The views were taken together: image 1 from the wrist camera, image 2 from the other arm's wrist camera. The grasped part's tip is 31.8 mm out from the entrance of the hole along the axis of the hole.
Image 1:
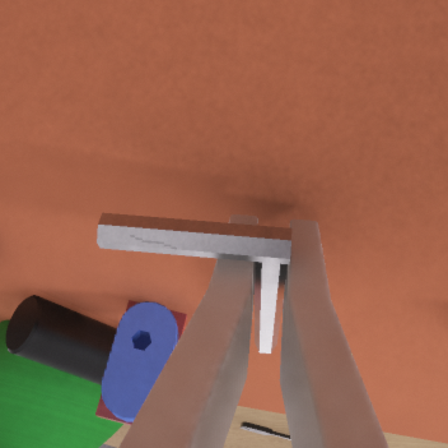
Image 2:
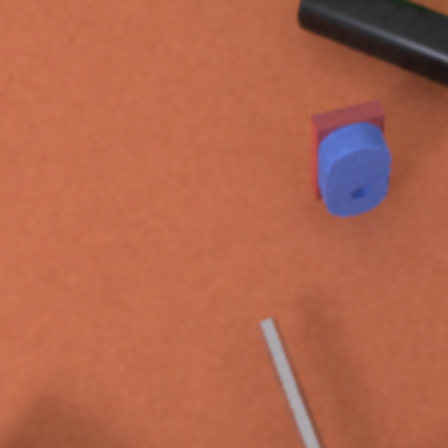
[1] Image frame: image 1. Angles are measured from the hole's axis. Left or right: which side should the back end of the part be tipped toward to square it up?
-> Right

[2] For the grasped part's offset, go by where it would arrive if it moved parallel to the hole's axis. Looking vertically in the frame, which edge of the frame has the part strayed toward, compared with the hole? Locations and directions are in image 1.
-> The bottom edge

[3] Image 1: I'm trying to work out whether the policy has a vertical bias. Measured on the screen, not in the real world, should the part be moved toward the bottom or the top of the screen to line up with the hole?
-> Top

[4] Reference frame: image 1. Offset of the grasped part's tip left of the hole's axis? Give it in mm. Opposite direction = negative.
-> -36

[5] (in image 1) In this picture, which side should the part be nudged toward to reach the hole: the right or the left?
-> It should be nudged toward the left.

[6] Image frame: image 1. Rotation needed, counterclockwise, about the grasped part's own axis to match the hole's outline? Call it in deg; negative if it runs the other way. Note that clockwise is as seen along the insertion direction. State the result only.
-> -8

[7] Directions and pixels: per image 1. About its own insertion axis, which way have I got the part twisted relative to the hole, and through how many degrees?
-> Counterclockwise, through 8 degrees.
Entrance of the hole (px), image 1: (141, 340)
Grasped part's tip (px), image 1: (265, 343)
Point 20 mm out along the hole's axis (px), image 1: (135, 326)
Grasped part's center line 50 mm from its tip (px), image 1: (268, 295)
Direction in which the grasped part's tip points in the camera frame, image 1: [0.05, 0.47, 0.88]
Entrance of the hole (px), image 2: (361, 192)
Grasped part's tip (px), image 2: (266, 322)
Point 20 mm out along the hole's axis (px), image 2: (382, 250)
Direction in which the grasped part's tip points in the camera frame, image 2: [-0.36, -0.79, 0.49]
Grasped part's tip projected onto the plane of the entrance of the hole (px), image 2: (237, 226)
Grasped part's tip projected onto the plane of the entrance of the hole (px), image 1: (259, 363)
